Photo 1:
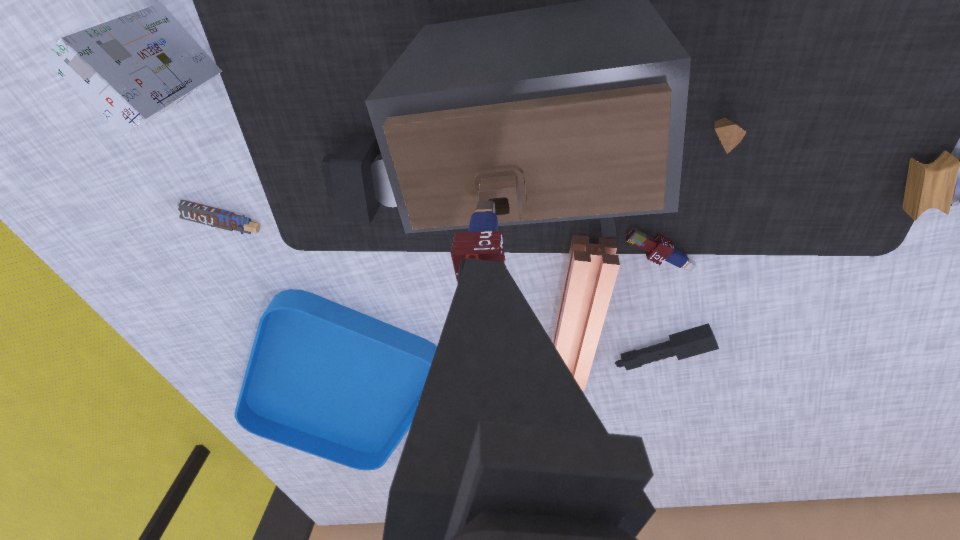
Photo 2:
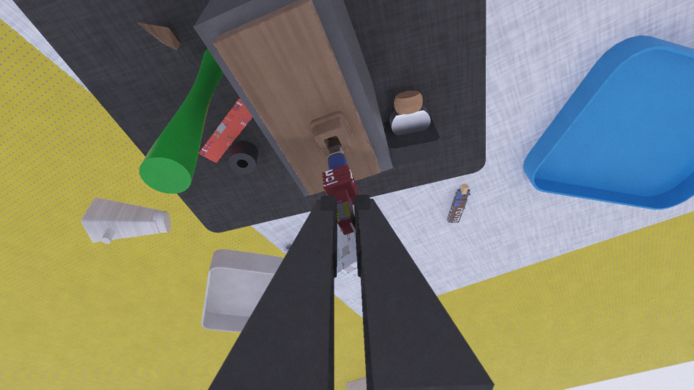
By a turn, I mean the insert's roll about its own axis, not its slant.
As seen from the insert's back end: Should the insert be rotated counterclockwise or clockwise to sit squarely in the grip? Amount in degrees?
18 degrees clockwise

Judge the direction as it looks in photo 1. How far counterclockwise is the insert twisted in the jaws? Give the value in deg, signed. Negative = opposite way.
+18
